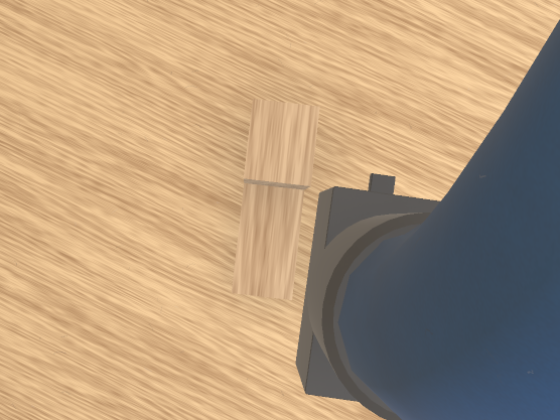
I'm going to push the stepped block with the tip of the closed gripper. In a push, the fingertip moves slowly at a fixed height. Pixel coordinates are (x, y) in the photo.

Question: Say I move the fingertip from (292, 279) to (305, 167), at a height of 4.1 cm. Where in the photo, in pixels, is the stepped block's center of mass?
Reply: (276, 171)

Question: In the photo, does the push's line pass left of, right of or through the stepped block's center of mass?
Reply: Right of it

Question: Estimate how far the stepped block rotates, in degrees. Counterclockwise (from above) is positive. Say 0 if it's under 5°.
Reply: 15
